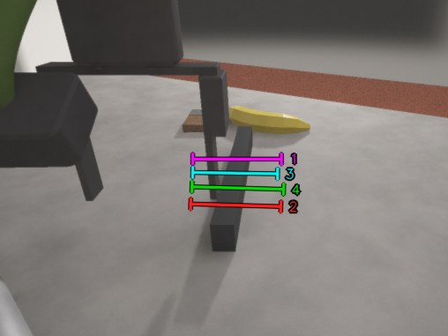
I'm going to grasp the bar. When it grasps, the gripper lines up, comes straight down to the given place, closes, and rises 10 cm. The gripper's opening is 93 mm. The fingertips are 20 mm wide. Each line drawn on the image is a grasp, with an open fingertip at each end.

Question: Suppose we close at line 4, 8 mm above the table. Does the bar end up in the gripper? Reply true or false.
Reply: true
